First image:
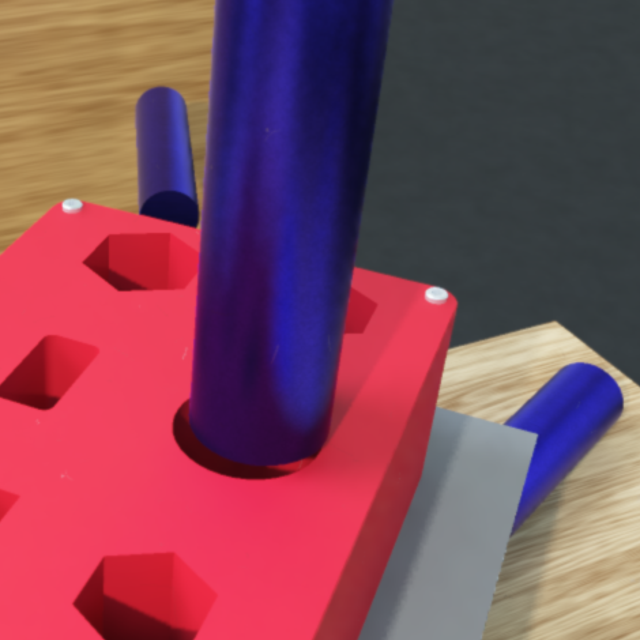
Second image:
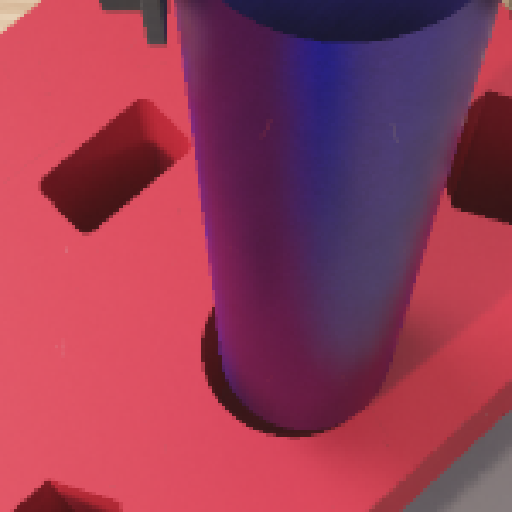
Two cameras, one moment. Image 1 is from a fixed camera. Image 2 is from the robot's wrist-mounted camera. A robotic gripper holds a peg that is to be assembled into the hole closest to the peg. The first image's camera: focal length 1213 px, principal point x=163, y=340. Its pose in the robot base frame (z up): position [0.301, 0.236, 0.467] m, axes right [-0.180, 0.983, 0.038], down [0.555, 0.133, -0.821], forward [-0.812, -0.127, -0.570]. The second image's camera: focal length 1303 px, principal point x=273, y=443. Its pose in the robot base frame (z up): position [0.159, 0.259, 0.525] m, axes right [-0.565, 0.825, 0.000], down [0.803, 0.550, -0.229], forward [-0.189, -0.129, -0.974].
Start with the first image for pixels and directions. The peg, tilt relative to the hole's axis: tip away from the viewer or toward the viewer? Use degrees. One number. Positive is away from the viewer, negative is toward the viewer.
0
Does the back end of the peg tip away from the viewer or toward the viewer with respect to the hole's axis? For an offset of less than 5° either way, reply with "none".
none
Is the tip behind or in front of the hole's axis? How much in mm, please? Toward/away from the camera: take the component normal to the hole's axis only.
Behind, 0.8 mm
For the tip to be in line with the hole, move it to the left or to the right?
Left
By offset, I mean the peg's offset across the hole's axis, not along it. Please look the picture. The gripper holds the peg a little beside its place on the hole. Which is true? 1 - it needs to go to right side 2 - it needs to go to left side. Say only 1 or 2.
2
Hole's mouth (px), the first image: x=247, y=429
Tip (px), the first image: x=259, y=419
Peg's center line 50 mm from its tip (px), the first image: x=281, y=208
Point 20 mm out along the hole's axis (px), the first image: x=255, y=351
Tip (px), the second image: x=306, y=347
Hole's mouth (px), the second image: x=292, y=349
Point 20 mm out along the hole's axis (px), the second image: x=294, y=311
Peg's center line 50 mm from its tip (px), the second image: x=315, y=236
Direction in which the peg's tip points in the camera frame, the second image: [0.00, 0.23, 0.97]
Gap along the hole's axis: 2.2 mm
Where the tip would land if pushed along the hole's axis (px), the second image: x=305, y=351
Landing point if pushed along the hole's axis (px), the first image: x=258, y=428
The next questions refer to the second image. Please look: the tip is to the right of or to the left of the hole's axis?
Right
